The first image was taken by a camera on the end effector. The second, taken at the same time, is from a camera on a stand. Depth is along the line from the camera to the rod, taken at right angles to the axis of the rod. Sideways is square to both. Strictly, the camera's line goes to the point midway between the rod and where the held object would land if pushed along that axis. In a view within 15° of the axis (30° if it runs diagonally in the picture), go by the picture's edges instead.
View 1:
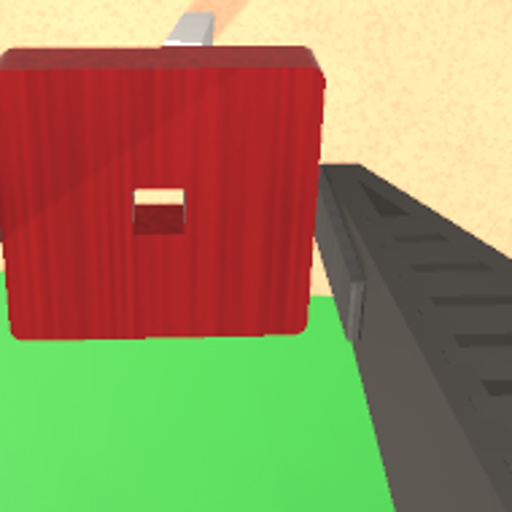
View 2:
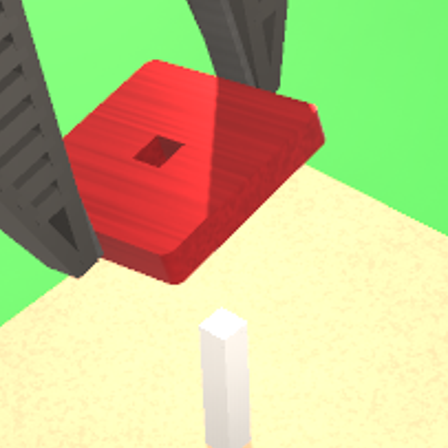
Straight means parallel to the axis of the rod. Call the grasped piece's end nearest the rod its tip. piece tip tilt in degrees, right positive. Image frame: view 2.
14
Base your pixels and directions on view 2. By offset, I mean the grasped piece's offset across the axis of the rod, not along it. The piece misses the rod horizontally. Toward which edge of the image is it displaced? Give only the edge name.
left
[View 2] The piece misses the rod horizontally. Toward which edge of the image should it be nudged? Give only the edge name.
right
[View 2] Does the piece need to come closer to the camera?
Yes.
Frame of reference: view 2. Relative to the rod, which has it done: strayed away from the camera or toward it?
away
